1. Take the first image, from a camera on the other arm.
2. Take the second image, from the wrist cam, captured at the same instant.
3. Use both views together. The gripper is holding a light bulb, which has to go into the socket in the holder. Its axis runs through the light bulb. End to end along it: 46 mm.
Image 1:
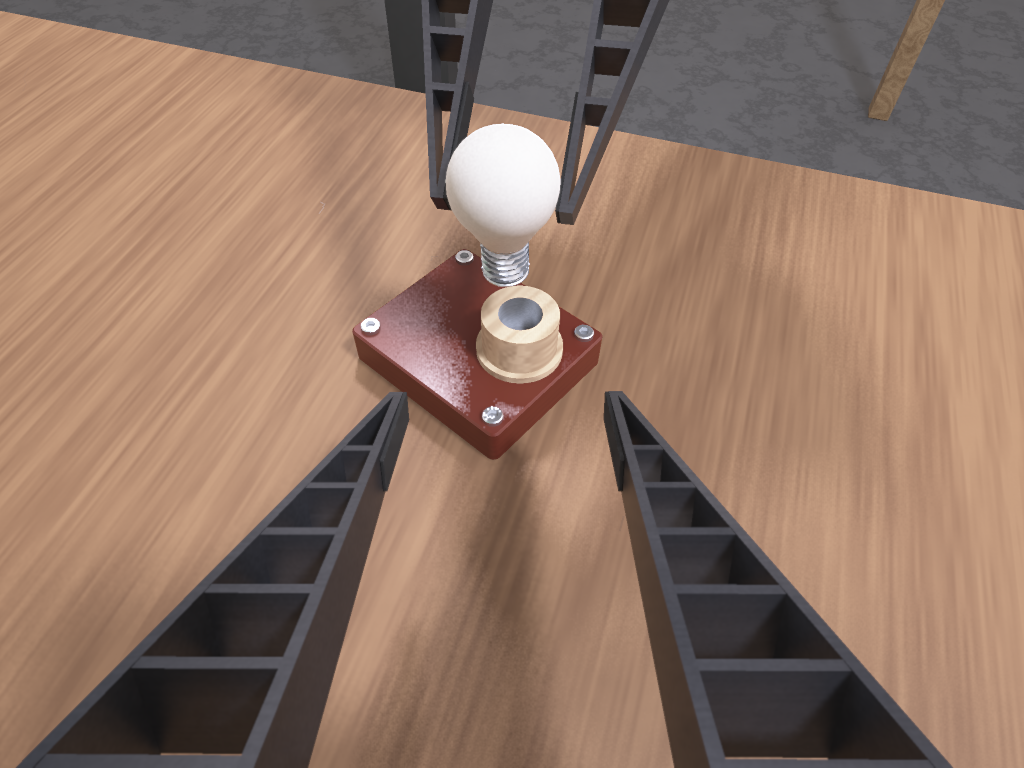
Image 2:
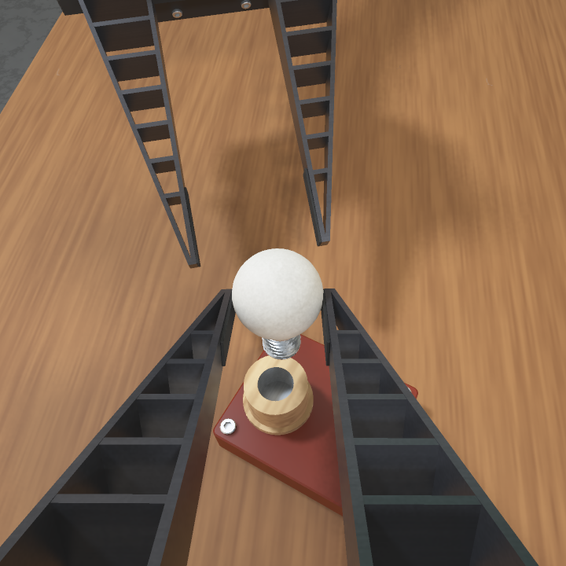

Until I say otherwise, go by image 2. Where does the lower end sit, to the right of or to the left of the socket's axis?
right
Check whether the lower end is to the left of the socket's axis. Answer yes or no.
no
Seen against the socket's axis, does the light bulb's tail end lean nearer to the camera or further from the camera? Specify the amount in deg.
3° further
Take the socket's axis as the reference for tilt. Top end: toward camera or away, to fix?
toward
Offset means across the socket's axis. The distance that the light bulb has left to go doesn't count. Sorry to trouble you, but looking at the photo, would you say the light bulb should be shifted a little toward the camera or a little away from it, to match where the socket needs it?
toward
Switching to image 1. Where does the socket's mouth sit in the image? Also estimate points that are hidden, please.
(520, 313)
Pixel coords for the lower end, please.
(505, 270)
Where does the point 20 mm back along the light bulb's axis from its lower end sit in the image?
(504, 218)
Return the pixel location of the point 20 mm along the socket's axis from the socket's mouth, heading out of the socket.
(521, 267)
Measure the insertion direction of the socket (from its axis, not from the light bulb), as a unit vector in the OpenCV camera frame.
[-0.01, 0.61, 0.79]
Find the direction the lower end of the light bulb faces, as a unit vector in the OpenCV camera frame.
[0.01, 0.57, 0.82]
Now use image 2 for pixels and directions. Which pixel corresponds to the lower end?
(281, 344)
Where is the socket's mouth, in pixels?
(275, 383)
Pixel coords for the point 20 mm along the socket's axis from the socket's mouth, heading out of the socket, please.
(271, 361)
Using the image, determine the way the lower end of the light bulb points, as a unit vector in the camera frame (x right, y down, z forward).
[0.04, 0.60, 0.80]
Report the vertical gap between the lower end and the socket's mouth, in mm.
23
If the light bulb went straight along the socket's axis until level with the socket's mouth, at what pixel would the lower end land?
(285, 370)
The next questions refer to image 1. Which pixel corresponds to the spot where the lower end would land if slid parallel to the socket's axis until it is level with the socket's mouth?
(505, 324)
